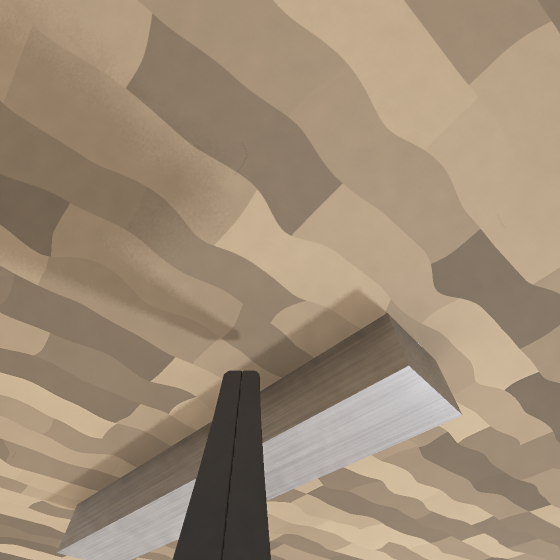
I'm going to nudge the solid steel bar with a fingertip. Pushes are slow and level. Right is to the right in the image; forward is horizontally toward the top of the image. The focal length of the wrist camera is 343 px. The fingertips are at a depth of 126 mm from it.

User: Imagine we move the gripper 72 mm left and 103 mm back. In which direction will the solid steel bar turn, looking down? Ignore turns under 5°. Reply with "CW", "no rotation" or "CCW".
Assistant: no rotation

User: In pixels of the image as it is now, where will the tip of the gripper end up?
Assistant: (119, 500)
